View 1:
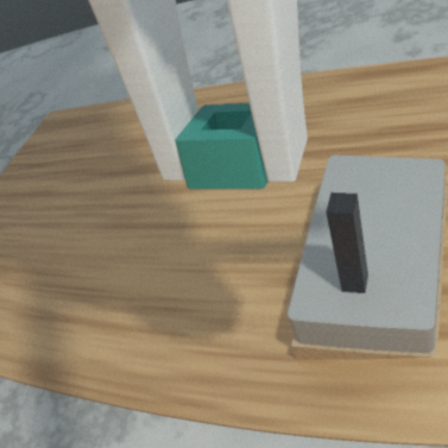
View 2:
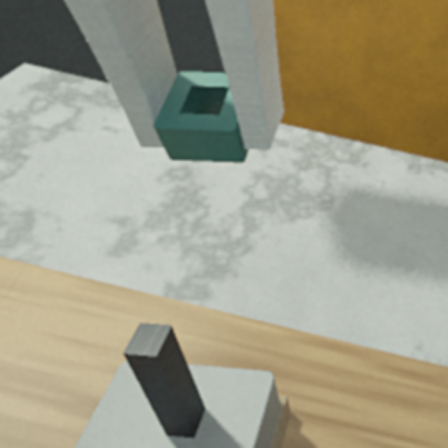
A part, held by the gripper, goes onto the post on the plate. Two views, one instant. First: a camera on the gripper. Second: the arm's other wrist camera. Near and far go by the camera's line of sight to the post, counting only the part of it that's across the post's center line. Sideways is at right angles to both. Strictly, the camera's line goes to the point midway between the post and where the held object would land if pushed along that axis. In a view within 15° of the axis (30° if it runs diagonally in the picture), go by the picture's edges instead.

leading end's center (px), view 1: (236, 168)
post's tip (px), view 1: (341, 202)
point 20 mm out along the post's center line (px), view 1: (334, 152)
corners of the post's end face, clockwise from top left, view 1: (330, 192), (357, 193), (353, 213), (325, 212)
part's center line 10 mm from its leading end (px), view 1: (228, 127)
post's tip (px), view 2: (147, 338)
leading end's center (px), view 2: (217, 133)
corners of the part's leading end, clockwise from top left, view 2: (191, 105), (261, 108), (245, 164), (168, 161)
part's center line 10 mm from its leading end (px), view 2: (207, 105)
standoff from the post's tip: 41.1 mm
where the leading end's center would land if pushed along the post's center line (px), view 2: (245, 247)
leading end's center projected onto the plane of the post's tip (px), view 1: (272, 279)

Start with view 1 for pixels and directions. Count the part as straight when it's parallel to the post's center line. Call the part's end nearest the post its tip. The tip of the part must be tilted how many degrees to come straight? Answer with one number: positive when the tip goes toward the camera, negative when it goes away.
-13°

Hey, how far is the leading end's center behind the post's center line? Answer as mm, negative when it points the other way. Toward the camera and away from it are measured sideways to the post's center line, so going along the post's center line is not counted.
-22.7

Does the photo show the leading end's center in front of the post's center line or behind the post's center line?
in front

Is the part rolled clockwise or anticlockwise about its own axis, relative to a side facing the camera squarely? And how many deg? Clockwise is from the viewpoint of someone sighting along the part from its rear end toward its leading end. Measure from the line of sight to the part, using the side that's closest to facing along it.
clockwise, 23°
